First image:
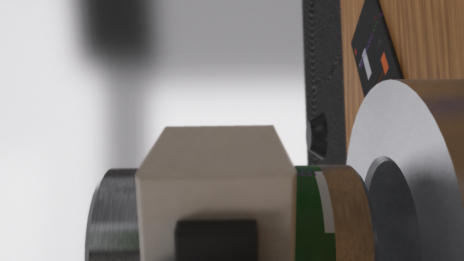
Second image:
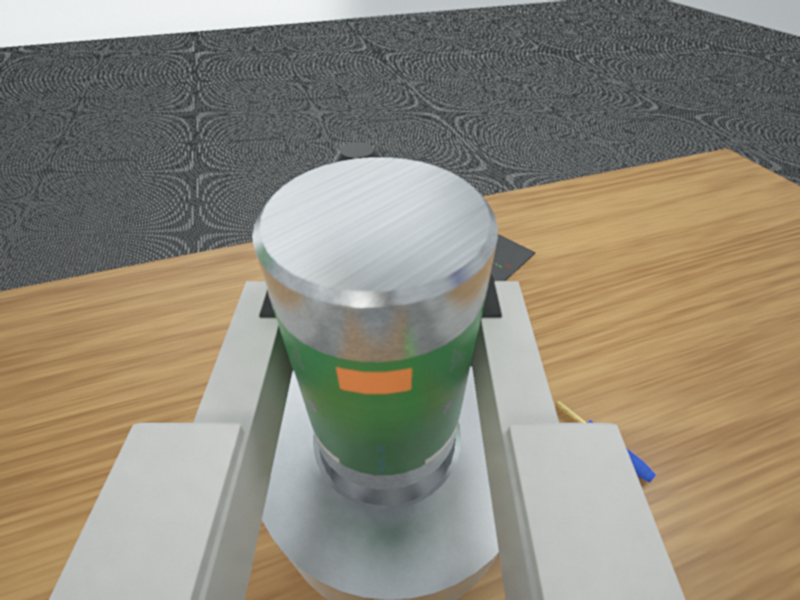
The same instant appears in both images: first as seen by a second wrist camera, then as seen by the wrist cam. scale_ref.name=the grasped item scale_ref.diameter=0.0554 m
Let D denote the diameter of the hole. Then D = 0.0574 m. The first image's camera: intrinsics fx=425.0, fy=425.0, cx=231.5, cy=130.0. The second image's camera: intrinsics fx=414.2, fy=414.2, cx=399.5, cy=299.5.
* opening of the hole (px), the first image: [385, 234]
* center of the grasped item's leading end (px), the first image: [354, 236]
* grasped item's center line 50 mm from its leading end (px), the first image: [226, 238]
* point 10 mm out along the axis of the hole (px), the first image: [360, 234]
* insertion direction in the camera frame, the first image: [1.00, -0.01, 0.01]
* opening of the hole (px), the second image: [387, 430]
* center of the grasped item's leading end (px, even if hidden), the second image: [386, 418]
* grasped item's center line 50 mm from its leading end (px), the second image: [382, 338]
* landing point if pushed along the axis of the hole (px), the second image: [386, 433]
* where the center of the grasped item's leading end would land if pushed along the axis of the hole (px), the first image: [386, 235]
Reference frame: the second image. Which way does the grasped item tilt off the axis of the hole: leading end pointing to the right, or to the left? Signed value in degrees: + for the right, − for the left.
0
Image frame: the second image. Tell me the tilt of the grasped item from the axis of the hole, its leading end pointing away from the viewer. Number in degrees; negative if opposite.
0
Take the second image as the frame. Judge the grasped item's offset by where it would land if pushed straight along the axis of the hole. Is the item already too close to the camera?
Yes
